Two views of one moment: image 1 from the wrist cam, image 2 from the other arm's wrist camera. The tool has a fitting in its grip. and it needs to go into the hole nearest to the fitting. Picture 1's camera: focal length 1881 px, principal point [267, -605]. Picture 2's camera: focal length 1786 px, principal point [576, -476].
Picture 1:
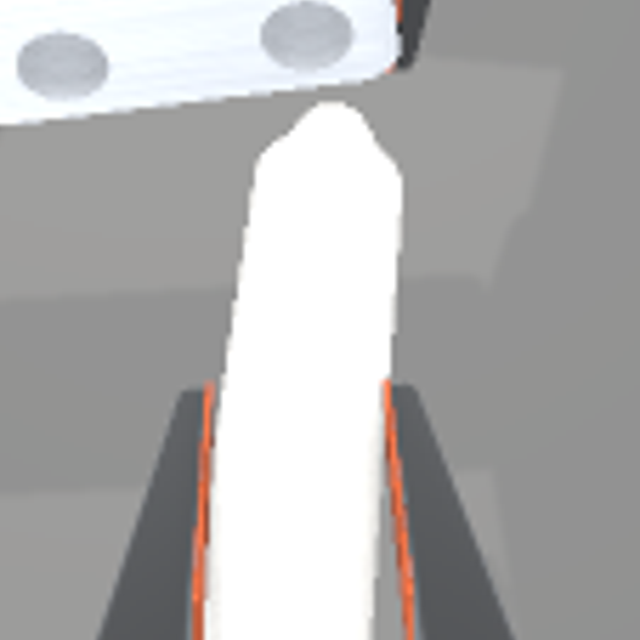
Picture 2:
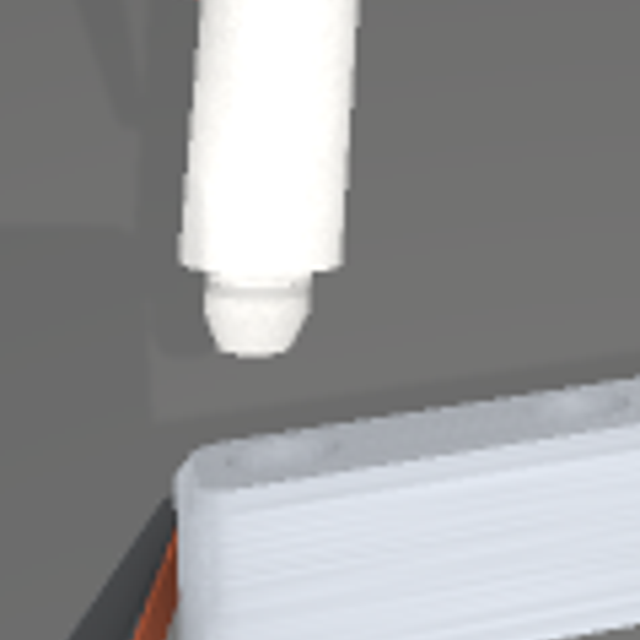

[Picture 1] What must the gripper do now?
Tilt the fitting's rear end 7.4° to the right, pivoting on its tip. Shift the fitting 3 mm to the left and 5 mm nearer to the camera. Then guide it straight in.
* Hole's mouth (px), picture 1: [307, 36]
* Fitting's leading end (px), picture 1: [335, 125]
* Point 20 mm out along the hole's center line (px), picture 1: [312, 179]
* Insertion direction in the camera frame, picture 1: [-0.01, -0.45, 0.89]
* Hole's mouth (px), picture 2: [284, 453]
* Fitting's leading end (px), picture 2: [253, 347]
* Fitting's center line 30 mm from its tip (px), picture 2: [278, 29]
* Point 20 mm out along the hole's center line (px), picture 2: [274, 228]
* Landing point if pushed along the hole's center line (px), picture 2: [258, 443]
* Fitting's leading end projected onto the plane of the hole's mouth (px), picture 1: [332, 66]
